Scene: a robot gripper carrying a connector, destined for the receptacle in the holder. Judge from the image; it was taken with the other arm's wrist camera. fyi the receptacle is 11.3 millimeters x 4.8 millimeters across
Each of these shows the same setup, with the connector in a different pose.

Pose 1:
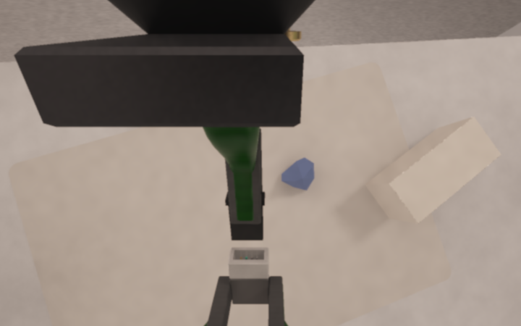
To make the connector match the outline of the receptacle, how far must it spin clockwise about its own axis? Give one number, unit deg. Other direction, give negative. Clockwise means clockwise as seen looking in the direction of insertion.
0

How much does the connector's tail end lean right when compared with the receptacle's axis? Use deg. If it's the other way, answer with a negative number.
0

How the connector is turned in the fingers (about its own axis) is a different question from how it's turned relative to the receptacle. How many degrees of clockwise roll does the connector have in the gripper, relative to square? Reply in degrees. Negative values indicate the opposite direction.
0

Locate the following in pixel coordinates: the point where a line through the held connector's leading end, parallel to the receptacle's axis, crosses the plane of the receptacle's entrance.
(248, 254)

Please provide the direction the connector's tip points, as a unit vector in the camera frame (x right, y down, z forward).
[0.00, 0.88, 0.48]

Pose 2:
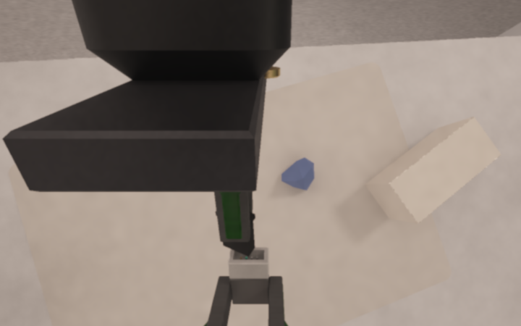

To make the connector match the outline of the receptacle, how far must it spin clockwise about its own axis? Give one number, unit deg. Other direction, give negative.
-27

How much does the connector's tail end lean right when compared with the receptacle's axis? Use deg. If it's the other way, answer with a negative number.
-1

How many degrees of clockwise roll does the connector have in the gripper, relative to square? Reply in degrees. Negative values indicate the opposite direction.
27

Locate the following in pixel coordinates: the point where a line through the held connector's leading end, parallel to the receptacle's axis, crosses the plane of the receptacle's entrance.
(239, 252)

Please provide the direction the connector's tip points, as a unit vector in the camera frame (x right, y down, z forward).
[0.01, 0.82, 0.57]

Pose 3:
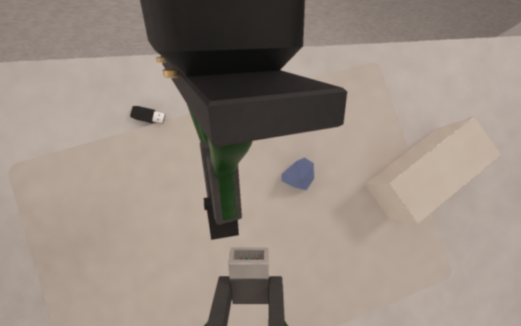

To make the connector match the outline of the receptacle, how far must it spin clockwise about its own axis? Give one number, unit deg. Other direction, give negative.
14

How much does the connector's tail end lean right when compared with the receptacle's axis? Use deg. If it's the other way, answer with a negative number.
0

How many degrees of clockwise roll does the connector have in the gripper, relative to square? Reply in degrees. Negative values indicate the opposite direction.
9

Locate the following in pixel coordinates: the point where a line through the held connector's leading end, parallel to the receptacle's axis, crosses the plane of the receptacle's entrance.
(224, 235)

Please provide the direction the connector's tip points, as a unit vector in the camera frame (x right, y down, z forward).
[-0.01, 0.86, 0.51]

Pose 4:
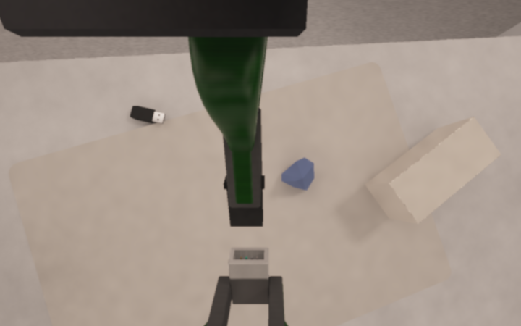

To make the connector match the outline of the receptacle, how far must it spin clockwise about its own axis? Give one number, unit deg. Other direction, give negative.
0

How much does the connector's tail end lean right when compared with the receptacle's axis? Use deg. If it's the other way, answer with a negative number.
0

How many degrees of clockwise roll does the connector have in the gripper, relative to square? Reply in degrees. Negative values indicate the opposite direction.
0

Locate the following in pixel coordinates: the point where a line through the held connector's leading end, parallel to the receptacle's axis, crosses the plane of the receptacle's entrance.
(249, 254)

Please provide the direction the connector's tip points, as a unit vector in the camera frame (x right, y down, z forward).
[0.00, 0.87, 0.49]

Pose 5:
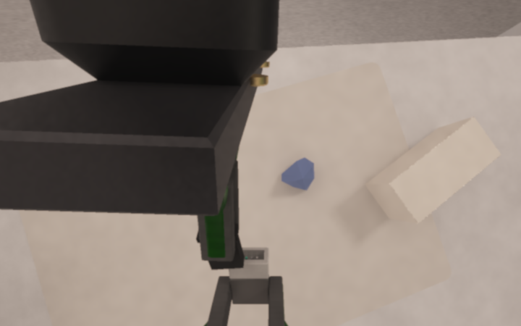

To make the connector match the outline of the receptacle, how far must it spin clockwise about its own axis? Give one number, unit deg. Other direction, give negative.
0

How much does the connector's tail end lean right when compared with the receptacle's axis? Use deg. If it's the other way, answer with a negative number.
-7

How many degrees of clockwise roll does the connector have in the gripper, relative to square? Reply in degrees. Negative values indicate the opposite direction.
1

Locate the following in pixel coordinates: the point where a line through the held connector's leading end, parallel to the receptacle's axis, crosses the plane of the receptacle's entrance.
(228, 267)

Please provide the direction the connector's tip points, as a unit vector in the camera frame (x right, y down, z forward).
[0.10, 0.79, 0.60]

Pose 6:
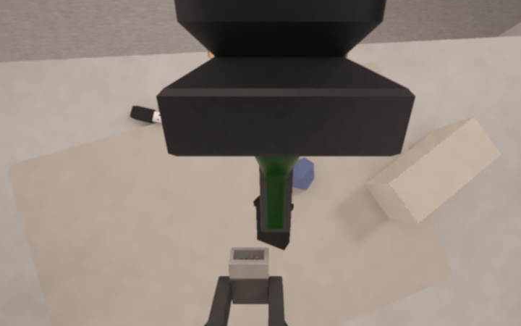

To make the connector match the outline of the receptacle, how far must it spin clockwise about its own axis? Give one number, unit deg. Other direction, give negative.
-28

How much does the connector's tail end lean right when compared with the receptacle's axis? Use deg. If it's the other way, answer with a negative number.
0

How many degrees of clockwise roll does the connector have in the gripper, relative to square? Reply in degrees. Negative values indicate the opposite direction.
28

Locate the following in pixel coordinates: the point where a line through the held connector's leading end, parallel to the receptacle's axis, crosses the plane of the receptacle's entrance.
(273, 253)

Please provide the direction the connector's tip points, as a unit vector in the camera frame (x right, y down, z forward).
[0.00, 0.88, 0.48]

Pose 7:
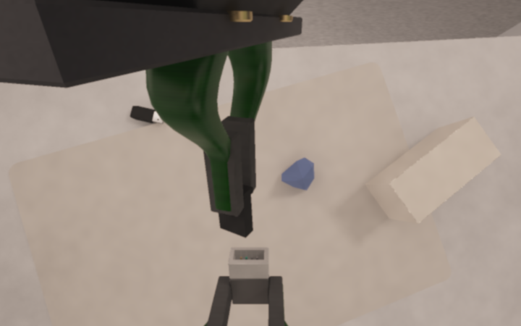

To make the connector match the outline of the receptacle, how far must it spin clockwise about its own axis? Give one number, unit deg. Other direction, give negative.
-30

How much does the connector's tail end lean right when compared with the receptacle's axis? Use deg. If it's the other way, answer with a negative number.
0

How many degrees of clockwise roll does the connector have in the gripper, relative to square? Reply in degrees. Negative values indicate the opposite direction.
15

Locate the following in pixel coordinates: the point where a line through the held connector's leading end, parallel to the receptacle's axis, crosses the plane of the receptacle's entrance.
(238, 255)

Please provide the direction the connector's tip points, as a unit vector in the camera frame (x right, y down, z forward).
[0.02, 0.91, 0.42]

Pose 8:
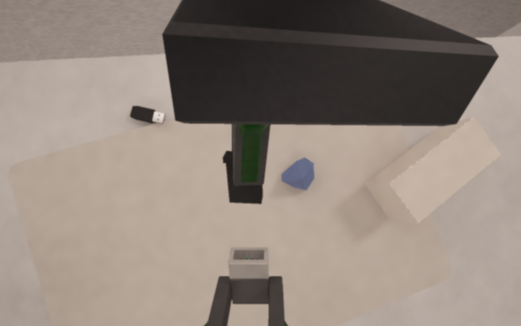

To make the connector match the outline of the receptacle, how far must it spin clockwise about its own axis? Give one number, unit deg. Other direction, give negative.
-4

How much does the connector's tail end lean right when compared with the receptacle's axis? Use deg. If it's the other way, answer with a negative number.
0

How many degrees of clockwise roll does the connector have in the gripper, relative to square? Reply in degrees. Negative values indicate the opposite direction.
13

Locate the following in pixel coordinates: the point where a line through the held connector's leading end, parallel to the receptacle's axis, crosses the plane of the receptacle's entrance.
(249, 246)

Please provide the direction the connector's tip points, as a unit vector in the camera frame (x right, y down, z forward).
[0.00, 0.88, 0.48]
